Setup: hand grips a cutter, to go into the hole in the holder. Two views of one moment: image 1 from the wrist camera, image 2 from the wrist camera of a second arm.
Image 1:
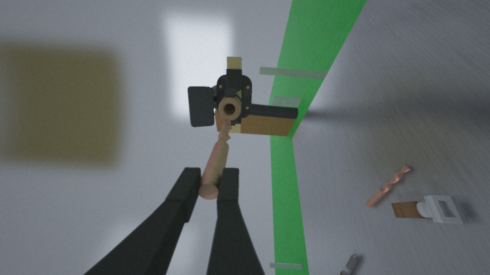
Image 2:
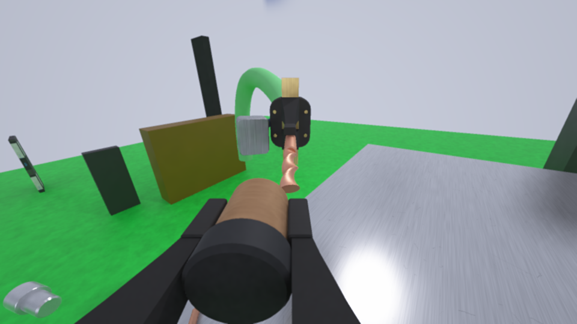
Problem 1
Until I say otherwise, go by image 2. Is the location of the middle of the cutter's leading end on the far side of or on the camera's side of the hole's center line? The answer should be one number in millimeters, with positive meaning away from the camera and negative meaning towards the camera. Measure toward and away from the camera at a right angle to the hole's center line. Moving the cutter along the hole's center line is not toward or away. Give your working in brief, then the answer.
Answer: Leading end at (289, 188), hole at (260, 203)
Gap along the axis ≈ 11.8 mm
Pushed straight in, it lands at (289, 202)
Its miss has a component of 4.9 px towards the camera
Scale that way ≈ 1.97 px/mm
Offset = 4.9 / 1.97 = 2.5 mm
=> -2.5

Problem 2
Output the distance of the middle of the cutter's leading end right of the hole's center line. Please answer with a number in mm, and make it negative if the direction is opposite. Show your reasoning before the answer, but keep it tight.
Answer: Leading end at (289, 188), hole at (260, 203)
Gap along the axis ≈ 11.8 mm
Pushed straight in, it lands at (289, 202)
Its miss has a component of 28.7 px right
Scale that way ≈ 2.29 px/mm
Offset = 28.7 / 2.29 = 12.5 mm
=> +12.5

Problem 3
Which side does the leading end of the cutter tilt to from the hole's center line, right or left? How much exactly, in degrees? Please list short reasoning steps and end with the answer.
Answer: Leading end at (289, 188)
50 mm back along its center line: (290, 156)
If it were straight, that would be at (290, 156)
The difference has a component of 0.0 px left
At about 1.35 px/mm, that's 0.0 / 1.35 = 0.0 mm
Its rear end leans asin(0.0 / 50) = 0° that way
=> 0°

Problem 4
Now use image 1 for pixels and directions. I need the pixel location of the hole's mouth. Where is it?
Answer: (229, 109)

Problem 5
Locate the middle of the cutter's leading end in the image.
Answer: (228, 123)

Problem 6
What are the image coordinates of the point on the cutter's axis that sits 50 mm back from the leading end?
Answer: (223, 142)

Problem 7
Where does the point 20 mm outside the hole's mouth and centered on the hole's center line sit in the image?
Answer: (228, 113)

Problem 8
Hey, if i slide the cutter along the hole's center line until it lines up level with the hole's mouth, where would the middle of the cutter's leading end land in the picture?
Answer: (229, 120)
